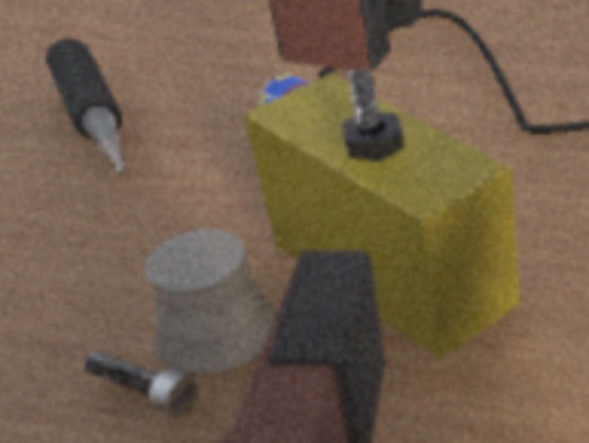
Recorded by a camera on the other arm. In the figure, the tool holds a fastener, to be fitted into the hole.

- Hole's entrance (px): (371, 126)
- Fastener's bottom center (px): (367, 121)
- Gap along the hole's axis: 1.3 mm
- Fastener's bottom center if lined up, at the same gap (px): (371, 121)
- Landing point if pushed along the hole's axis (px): (368, 125)
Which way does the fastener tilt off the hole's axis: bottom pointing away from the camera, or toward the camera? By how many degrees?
Toward, 1°
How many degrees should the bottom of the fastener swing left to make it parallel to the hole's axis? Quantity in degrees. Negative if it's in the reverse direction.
0
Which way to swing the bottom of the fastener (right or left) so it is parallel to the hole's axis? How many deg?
0°
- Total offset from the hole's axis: 1.0 mm
